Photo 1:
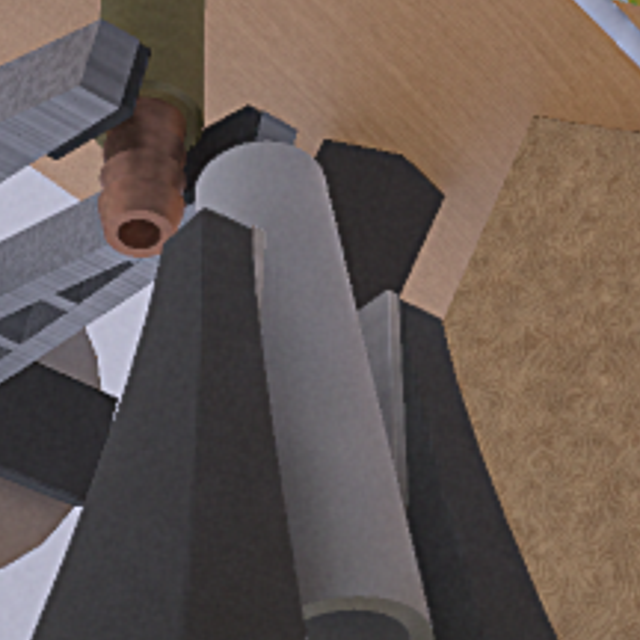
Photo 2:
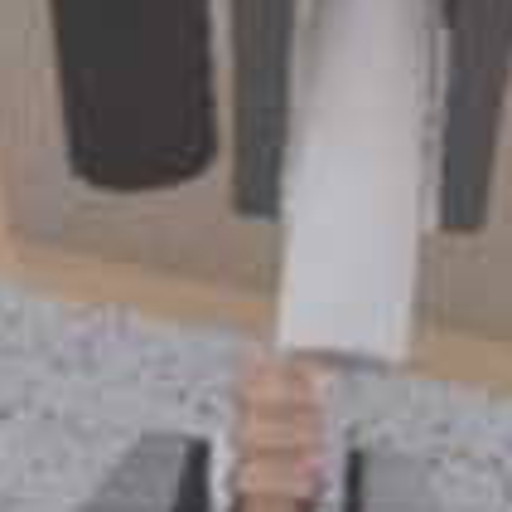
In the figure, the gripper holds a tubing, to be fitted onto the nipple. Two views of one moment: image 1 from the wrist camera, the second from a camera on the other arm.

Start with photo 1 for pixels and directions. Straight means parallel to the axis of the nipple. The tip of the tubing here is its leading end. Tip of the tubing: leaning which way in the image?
Left
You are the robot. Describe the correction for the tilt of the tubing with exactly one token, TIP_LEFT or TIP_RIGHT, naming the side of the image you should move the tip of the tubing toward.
TIP_RIGHT
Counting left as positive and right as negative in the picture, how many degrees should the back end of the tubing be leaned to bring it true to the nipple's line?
5°
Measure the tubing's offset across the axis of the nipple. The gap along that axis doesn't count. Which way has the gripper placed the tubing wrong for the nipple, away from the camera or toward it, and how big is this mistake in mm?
Toward the camera, 6.8 mm.
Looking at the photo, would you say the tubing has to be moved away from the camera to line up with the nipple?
Yes
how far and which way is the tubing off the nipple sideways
10.6 mm right
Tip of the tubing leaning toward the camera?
No
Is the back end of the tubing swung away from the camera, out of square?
No
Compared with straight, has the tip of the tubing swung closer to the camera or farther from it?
farther
